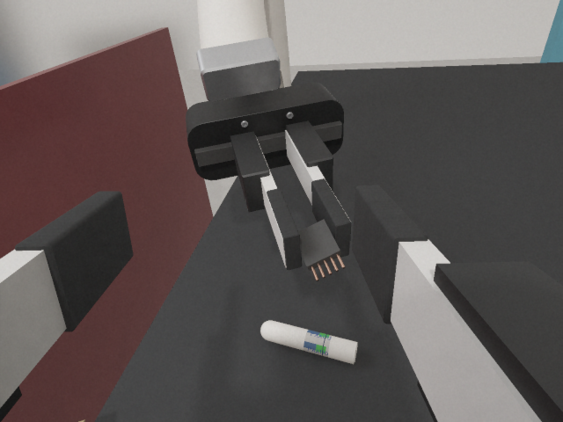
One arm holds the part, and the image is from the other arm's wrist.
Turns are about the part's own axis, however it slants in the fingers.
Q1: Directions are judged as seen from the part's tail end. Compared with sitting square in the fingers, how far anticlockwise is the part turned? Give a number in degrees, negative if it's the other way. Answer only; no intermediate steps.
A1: -19

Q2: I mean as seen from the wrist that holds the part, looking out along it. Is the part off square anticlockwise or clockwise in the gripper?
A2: clockwise
